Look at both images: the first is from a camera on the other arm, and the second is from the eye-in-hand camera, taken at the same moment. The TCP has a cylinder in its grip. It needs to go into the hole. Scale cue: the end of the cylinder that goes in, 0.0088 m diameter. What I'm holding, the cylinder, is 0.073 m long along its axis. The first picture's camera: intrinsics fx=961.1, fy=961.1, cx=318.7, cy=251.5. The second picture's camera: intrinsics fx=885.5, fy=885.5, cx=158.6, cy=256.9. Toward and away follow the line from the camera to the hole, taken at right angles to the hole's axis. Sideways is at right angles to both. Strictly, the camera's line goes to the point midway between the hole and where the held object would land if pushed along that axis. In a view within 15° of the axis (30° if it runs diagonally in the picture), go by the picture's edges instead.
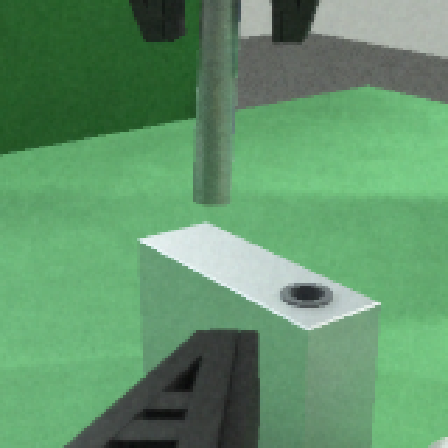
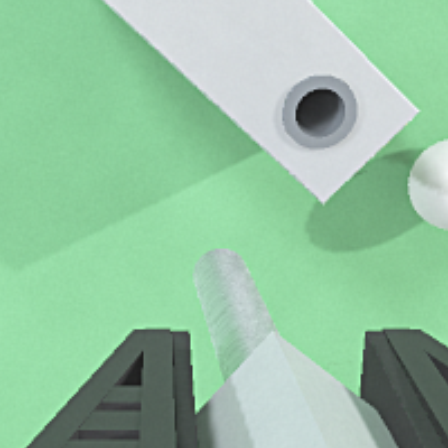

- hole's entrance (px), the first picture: [307, 293]
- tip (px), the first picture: [211, 201]
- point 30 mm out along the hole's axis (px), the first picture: [310, 181]
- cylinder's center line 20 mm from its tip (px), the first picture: [215, 114]
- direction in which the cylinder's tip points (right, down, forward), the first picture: [-0.08, 0.95, 0.30]
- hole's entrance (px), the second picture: [320, 113]
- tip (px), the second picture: [220, 274]
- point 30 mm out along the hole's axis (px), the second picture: [360, 163]
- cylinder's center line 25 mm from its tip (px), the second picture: [245, 339]
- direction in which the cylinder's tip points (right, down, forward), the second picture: [-0.07, -0.33, 0.94]
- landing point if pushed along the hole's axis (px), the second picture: [204, 208]
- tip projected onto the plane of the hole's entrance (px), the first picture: [212, 318]

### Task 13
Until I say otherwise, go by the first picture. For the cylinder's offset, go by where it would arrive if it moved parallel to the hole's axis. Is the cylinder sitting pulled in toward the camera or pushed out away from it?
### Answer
Pulled in toward the camera, 15.3 mm.

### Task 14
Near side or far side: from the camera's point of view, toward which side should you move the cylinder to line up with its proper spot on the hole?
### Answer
Far side

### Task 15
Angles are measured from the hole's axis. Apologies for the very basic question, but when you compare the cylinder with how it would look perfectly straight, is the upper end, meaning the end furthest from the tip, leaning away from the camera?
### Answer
Yes

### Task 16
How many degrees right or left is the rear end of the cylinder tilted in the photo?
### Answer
2.6° right.

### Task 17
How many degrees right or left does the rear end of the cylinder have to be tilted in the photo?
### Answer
2.6° left.

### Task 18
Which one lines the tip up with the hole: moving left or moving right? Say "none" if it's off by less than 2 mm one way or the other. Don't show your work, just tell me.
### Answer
right

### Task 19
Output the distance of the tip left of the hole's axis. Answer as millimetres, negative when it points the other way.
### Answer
23.4
